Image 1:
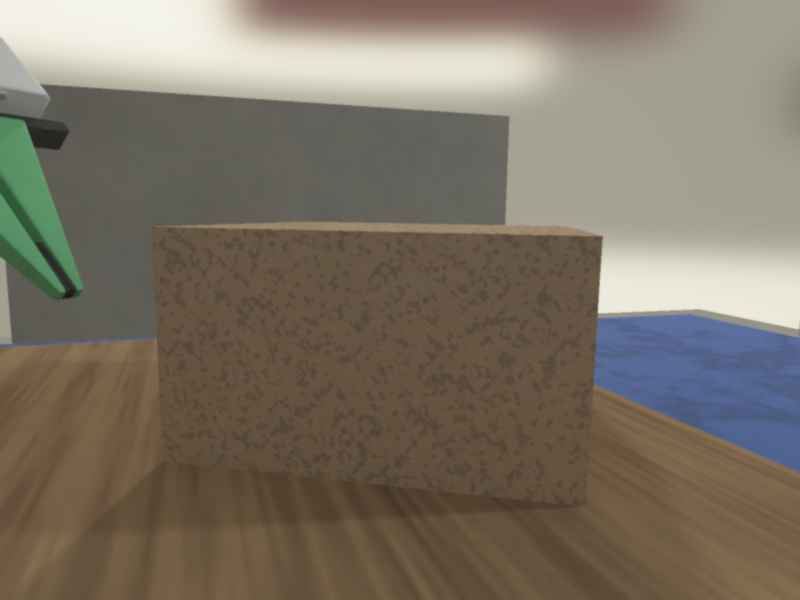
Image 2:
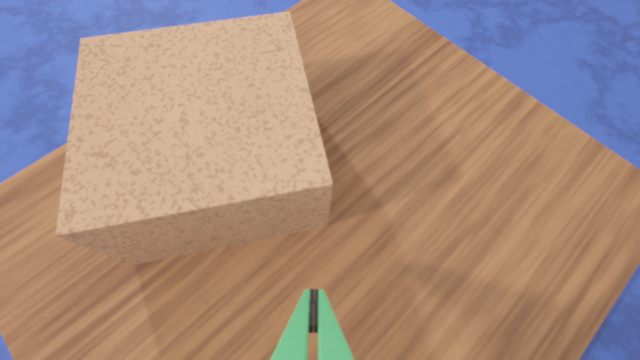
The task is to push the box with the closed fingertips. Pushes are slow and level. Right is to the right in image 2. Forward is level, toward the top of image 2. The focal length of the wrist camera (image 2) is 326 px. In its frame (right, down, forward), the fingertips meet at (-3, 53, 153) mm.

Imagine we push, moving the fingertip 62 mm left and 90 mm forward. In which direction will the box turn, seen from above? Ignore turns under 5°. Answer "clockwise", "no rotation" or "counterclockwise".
no rotation

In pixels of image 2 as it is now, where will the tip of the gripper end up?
(209, 130)

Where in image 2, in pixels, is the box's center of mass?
(212, 138)
